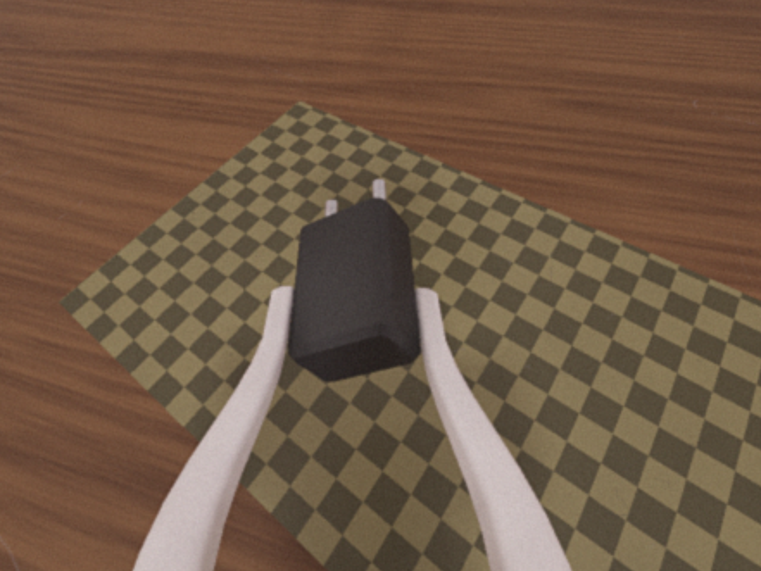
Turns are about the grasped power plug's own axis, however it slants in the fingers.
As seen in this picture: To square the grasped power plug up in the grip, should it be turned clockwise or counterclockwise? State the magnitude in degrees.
32° clockwise
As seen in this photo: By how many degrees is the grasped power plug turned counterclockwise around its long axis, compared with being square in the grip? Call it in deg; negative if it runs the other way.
+32
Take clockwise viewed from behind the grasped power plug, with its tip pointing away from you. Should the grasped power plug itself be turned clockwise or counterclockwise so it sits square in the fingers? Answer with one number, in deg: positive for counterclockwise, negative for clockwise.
-32
